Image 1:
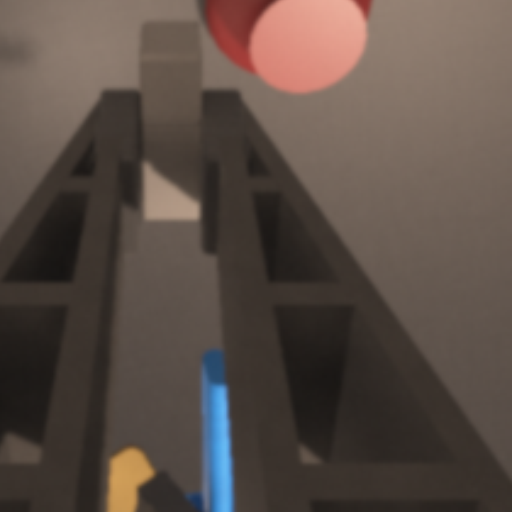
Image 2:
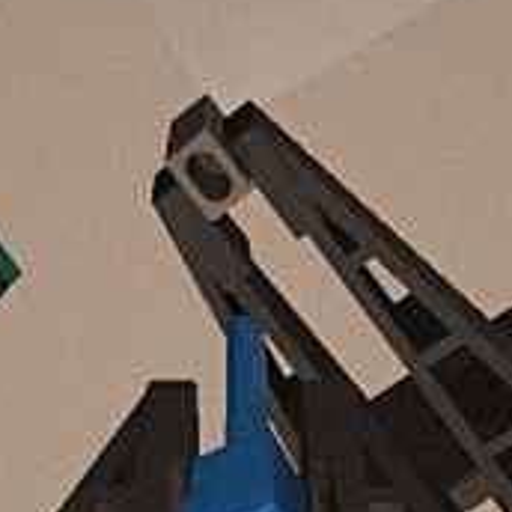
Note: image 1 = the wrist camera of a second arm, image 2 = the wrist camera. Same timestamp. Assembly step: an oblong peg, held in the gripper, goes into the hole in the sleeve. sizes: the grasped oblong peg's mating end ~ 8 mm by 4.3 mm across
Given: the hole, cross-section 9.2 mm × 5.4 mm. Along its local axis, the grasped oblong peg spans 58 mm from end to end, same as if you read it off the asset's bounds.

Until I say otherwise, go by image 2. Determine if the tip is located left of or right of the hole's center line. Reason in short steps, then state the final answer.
Tip at (246, 337), hole at (208, 176)
Gap along the axis ≈ 20.0 mm
Pushed straight in, it lands at (242, 291)
Its miss has a component of 29.7 px right
Scale that way ≈ 5.86 px/mm
Offset = 29.7 / 5.86 = 5.1 mm
So: right
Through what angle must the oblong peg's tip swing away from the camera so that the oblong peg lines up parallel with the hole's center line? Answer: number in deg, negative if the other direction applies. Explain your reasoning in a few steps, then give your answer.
If it were straight, the oblong peg would be seen about 24° from end-on
It's seen about 25° from end-on
Its tail end leans 25 - 24 = 1° away from the camera, so its tip points toward the camera
So: 1
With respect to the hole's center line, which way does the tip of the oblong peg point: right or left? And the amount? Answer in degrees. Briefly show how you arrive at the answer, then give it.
Tip at (246, 337)
30 mm back along its center line: (248, 434)
If it were straight, that would be at (253, 429)
The difference has a component of 4.9 px left
At about 7.56 px/mm, that's 4.9 / 7.56 = 0.6 mm
Its tail end leans asin(0.6 / 30) = 1° that way, so its tip points right
So: right, 1°
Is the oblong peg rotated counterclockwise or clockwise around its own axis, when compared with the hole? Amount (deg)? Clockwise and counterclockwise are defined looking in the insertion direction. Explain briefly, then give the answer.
Across its tip, its midline runs from (234, 342) to (258, 331)
Matched to the hole, that would run from (235, 344) to (257, 329)
So it's rolled about 10° clockwise
So: clockwise, 10°
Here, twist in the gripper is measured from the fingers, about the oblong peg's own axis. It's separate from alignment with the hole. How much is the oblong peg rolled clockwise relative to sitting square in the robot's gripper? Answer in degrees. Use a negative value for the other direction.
-27
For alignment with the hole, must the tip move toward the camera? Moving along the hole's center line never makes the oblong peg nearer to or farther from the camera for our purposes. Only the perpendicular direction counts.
yes
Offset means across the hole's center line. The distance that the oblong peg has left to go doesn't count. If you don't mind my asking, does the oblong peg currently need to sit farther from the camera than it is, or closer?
closer
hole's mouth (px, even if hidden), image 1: (170, 197)
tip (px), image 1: (217, 367)
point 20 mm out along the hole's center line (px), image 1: (170, 285)
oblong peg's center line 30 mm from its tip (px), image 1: (217, 481)
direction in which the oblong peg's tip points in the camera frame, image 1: [-0.03, -0.84, -0.54]
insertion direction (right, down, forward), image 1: [0.00, -0.84, -0.54]
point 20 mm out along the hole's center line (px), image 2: (208, 212)
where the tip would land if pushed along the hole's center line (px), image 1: (221, 275)
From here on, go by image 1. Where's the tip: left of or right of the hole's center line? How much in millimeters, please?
right, 8.4 mm
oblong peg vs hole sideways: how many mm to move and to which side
8.4 mm, left
